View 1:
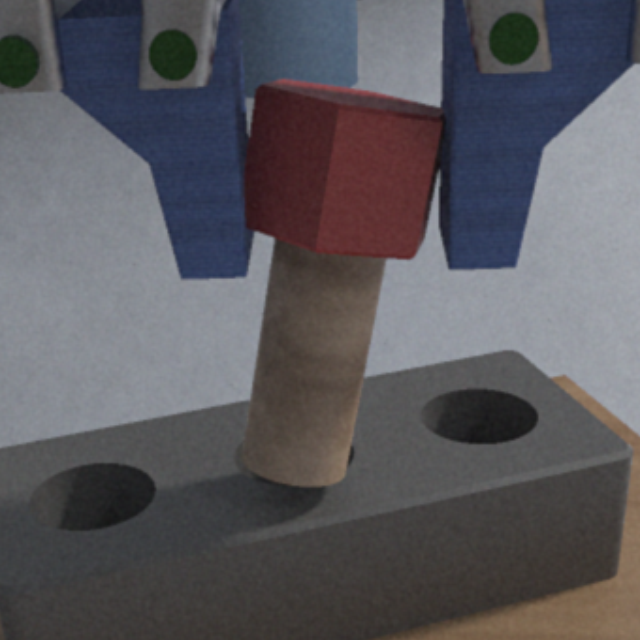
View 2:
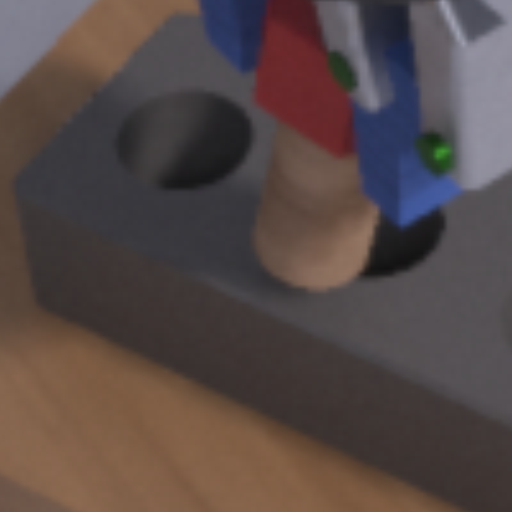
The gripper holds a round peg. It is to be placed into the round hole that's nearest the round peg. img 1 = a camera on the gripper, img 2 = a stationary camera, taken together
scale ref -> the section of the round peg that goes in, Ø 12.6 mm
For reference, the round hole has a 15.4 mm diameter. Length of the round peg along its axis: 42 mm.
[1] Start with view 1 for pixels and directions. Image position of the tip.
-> (293,463)

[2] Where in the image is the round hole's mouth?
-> (293,453)

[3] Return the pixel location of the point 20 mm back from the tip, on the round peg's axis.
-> (321,301)

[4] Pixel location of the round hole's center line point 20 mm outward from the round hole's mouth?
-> (285,307)

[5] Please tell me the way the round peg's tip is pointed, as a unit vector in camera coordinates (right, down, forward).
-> [-0.15, 0.90, 0.41]

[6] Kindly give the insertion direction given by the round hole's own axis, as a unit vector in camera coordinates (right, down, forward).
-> [0.05, 0.84, 0.53]

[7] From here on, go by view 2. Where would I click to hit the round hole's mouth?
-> (374,226)

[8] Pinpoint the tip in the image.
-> (310,242)

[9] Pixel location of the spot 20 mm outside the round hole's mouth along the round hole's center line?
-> (359,98)

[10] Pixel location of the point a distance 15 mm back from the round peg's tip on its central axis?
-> (330,155)

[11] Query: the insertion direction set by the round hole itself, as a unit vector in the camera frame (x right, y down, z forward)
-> [0.05, 0.63, 0.77]

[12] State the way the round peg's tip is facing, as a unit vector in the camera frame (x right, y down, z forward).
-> [-0.19, 0.56, 0.80]

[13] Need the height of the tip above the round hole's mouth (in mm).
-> 4

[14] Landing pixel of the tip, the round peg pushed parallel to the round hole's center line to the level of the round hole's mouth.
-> (313,264)

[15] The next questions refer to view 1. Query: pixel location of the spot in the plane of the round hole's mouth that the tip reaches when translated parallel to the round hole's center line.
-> (294,489)

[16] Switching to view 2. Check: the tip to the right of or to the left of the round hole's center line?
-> Left

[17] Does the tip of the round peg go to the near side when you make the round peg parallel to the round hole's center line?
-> Yes

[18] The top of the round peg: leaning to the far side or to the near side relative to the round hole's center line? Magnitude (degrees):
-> 6 deg to the near side

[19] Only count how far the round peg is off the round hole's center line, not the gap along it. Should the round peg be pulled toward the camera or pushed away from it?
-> pushed

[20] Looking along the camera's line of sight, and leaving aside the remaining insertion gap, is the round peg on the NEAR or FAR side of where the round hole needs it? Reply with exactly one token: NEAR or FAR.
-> NEAR

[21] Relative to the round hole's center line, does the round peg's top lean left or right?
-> Right

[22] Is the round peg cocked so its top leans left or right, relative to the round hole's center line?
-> Right

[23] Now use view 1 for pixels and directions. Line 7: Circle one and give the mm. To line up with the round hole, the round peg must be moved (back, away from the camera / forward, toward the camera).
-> Back, away from the camera, 8 mm

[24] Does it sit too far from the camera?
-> No.

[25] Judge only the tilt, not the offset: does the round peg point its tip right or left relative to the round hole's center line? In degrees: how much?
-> 12 deg left

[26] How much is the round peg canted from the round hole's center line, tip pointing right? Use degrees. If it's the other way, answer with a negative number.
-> -12
